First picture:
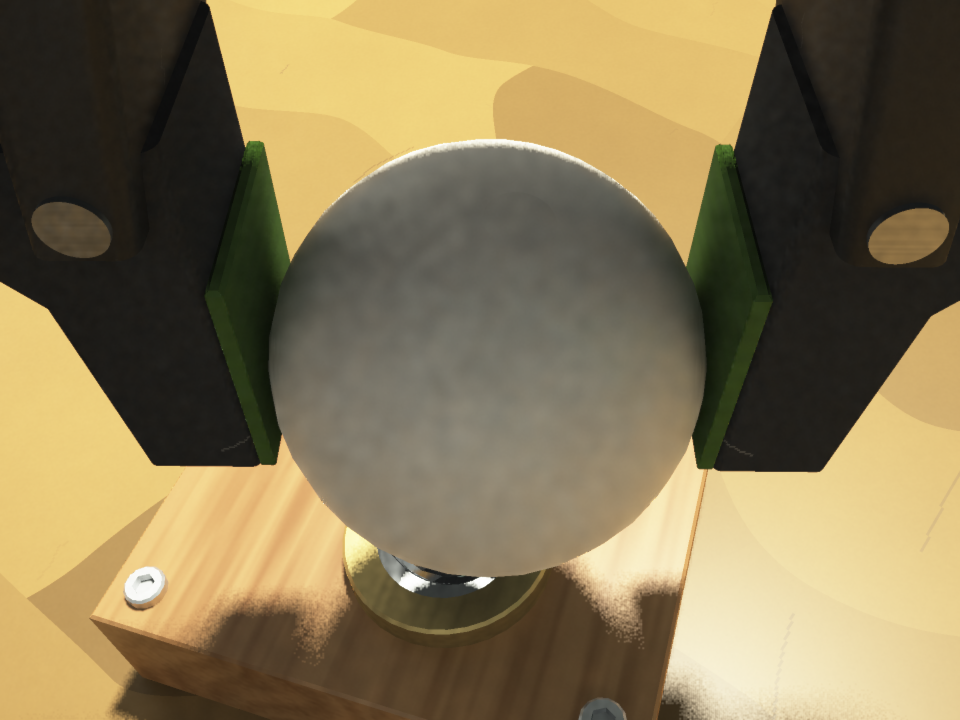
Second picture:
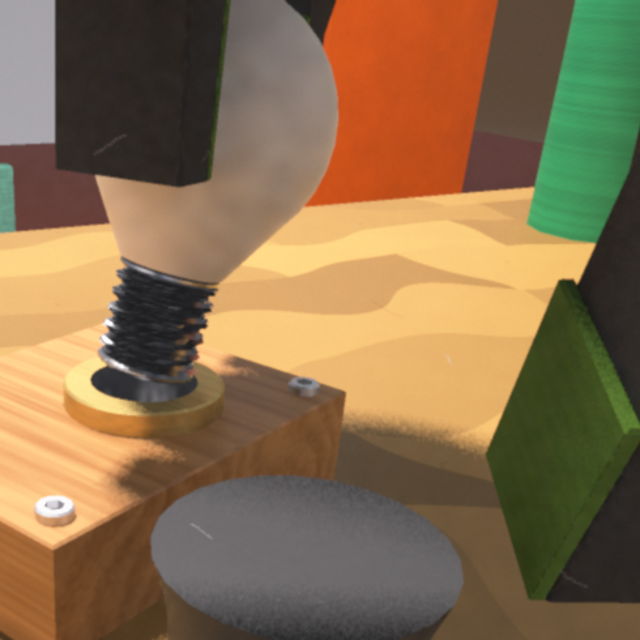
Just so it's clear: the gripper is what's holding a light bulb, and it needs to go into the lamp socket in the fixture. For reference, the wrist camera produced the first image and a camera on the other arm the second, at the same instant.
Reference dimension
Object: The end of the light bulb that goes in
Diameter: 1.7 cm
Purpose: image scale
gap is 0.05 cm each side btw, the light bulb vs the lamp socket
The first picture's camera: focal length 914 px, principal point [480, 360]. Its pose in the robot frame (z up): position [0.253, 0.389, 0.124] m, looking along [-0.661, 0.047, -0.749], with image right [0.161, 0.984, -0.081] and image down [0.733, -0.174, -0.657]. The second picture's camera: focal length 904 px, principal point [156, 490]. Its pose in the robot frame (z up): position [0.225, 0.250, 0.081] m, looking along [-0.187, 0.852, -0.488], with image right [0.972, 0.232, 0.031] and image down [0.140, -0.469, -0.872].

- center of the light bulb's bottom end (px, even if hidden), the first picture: [447, 522]
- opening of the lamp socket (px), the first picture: [446, 532]
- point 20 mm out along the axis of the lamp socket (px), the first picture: [427, 438]
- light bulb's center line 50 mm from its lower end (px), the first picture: [504, 284]
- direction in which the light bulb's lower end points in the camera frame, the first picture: [-0.12, 0.52, 0.84]
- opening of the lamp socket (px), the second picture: [144, 380]
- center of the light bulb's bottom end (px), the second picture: [144, 367]
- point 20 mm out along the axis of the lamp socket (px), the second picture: [147, 260]
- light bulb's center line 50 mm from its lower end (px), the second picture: [230, 43]
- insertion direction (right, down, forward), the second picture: [-0.03, 0.87, 0.49]
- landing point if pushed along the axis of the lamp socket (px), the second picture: [143, 379]
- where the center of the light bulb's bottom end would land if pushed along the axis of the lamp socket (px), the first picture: [449, 530]
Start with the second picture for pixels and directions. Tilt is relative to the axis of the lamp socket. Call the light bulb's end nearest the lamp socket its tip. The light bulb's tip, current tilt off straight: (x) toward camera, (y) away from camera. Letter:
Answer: x
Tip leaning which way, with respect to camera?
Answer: Toward the camera.
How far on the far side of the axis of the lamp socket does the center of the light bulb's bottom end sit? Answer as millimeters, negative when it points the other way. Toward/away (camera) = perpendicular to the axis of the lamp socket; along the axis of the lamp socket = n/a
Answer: 0
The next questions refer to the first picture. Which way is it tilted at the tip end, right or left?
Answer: left
